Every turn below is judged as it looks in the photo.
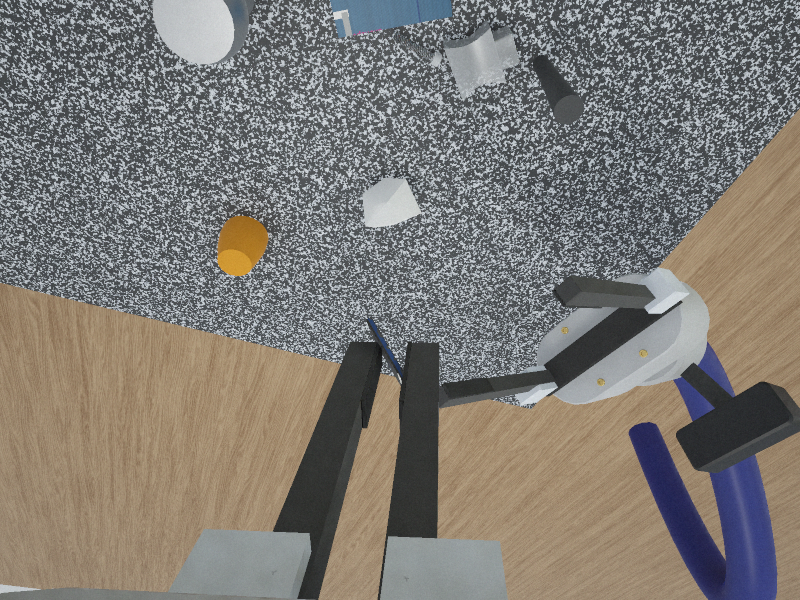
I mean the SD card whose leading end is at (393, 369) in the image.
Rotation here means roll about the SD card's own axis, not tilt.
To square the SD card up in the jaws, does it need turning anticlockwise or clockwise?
Clockwise
